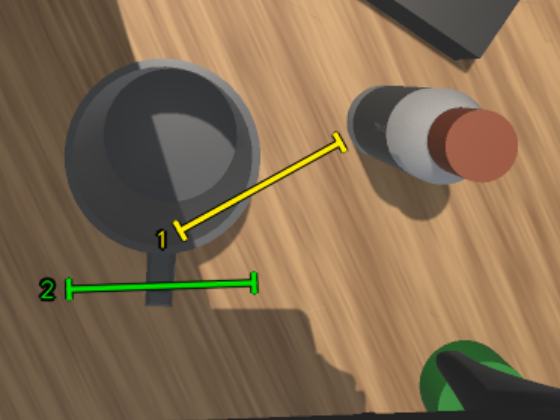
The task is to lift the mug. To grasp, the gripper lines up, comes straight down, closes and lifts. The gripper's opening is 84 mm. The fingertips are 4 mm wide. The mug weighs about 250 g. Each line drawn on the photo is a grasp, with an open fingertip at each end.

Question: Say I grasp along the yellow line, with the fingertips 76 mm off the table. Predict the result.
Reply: A finger hits the mug on the way in.
